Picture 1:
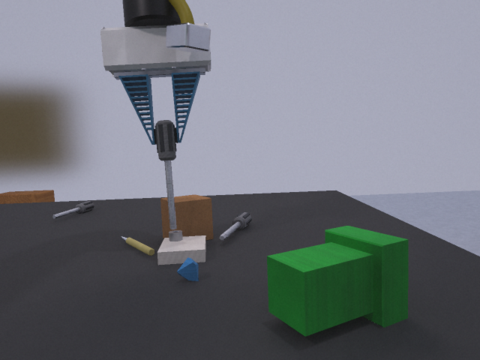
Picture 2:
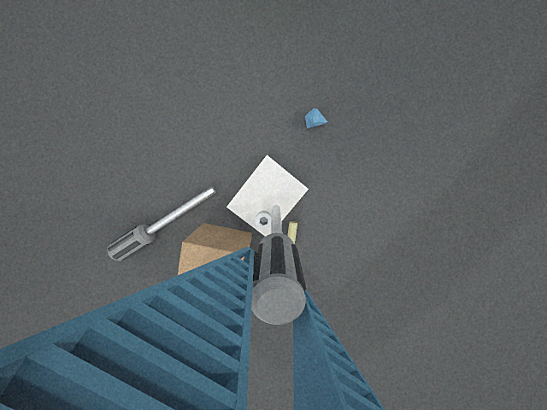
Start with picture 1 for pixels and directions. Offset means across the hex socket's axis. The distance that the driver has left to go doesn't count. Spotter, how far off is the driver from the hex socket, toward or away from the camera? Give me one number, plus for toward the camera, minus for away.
+18.6 mm
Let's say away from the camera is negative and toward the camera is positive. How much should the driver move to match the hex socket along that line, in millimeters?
-18.6 mm
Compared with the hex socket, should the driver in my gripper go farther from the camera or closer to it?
It should go farther from the camera.
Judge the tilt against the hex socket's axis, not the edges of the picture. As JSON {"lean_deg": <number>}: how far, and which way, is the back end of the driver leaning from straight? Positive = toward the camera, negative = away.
{"lean_deg": -4}
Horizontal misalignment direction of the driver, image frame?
left
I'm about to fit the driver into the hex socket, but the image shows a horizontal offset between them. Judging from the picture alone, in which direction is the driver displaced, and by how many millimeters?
Left, 2.2 mm.
